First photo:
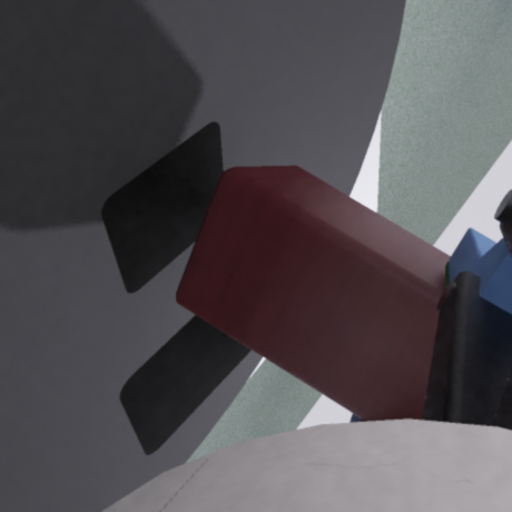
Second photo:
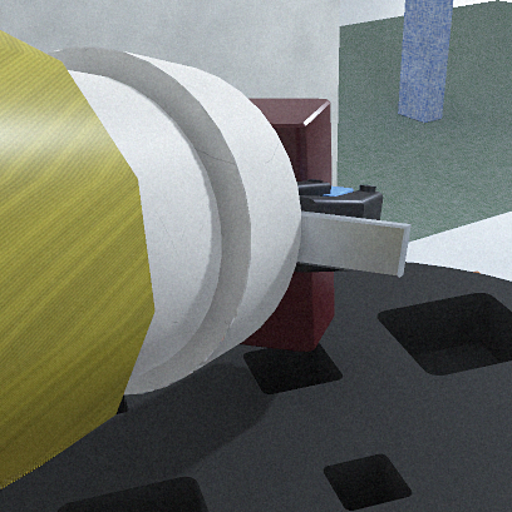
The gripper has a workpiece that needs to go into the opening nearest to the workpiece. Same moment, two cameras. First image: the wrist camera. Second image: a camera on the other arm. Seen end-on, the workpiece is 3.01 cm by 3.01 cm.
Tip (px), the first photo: (238, 229)
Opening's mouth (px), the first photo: (172, 210)
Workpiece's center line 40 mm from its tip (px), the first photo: (400, 327)
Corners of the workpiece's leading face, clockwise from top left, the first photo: (223, 168), (296, 166), (250, 275), (172, 300)
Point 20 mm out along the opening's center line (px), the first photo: (250, 261)
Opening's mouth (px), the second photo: (291, 365)
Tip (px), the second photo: (285, 329)
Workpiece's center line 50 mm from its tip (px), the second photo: (277, 193)
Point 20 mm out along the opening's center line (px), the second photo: (290, 318)
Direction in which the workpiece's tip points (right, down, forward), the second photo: [0.08, 0.79, 0.61]
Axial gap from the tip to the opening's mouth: 13.2 mm
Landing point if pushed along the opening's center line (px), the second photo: (286, 359)
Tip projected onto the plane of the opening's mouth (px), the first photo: (188, 196)
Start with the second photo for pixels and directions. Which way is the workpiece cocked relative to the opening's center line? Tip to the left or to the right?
Right
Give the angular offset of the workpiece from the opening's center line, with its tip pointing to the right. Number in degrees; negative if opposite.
1.8
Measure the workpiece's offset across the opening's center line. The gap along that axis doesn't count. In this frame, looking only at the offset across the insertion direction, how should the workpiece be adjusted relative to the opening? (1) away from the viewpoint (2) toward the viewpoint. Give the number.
2
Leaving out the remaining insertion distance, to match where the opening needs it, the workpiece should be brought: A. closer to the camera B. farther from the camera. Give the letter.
A
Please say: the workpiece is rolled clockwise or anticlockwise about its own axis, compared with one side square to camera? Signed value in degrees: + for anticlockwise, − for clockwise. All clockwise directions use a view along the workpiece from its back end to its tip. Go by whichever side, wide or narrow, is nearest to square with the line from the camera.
-20.6
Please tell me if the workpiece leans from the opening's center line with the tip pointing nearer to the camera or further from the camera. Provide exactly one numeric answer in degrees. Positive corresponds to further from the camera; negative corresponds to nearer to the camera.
-0.9
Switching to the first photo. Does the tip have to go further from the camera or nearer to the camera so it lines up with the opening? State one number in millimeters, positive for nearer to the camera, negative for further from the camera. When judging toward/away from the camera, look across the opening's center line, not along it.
1.9
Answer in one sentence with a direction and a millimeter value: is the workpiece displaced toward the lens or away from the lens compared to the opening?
It is displaced 1.9 mm away from the lens.
